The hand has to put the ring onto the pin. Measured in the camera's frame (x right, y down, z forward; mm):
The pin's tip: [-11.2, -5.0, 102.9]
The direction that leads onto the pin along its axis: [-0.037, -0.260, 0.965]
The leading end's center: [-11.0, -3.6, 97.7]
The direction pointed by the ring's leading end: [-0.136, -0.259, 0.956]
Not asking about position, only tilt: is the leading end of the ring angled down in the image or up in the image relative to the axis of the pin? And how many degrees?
0 deg
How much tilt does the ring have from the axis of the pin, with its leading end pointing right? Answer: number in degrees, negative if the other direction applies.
-6
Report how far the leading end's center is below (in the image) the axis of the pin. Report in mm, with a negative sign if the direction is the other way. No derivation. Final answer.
0.0
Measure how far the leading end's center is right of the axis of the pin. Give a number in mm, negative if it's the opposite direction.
0.0
